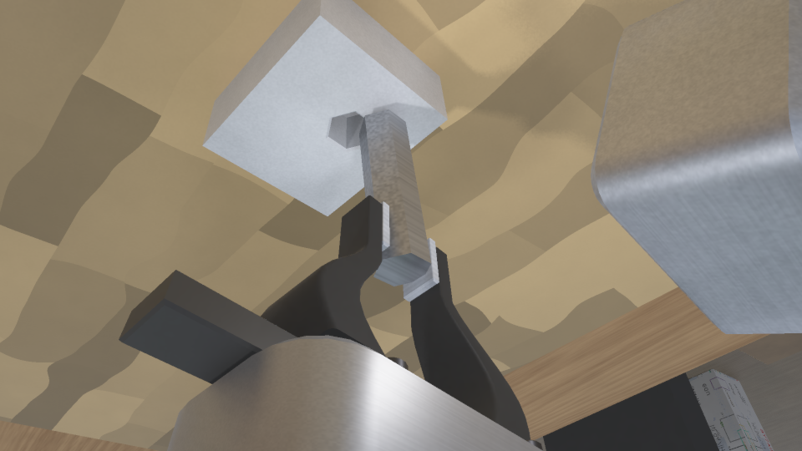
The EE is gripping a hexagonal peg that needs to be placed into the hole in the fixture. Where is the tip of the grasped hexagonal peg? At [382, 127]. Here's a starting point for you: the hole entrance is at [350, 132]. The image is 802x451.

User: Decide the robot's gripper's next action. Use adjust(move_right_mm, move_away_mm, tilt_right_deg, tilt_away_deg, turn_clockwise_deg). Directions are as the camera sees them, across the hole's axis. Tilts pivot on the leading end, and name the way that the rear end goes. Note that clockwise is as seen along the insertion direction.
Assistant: adjust(-9.2, 4.0, -3, -3, -2)
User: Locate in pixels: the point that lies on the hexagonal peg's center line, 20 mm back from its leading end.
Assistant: [389, 178]
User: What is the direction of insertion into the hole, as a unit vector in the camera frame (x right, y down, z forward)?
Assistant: [-0.06, -0.75, 0.66]
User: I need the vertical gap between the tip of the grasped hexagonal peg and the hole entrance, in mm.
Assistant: 3.3
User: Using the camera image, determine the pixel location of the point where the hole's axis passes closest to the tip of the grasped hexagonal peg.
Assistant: [350, 139]
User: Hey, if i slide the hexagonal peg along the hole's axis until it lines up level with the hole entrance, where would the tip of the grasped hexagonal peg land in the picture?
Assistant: [381, 120]
